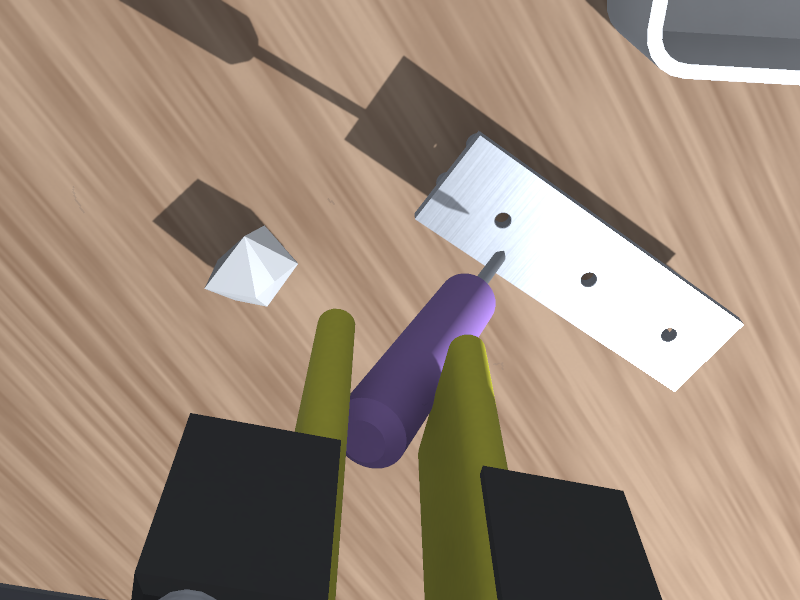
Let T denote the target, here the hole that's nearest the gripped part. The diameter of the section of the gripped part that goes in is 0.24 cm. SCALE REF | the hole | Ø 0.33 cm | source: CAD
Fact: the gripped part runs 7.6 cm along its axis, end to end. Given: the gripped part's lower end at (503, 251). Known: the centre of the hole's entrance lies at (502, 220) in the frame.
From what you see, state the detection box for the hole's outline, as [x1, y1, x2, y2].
[494, 213, 510, 228]
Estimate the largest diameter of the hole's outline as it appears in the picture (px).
16 px
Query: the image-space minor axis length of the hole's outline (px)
15 px
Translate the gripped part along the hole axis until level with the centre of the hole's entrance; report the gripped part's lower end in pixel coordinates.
(499, 235)
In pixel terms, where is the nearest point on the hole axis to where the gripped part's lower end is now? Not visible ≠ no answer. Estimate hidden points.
(507, 236)
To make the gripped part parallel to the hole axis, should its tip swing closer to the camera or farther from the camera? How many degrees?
Closer, 11.7 degrees
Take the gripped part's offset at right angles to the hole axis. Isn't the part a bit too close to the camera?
No
